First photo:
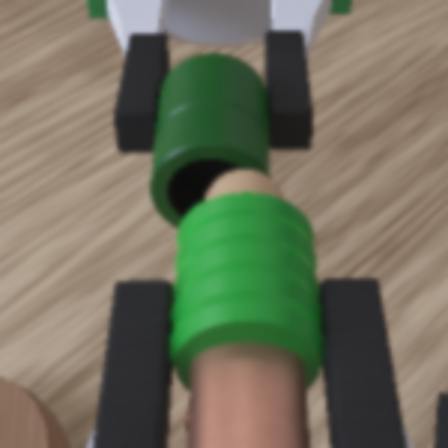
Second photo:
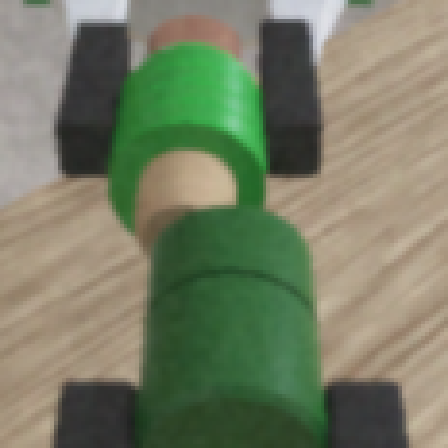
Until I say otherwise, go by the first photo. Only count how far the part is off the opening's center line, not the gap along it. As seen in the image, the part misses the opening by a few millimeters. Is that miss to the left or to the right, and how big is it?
To the right, 5 mm
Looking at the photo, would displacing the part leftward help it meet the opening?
Yes
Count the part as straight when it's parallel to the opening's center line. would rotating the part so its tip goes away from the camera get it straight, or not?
yes
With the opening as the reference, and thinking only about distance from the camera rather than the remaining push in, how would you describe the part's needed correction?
Further from the camera
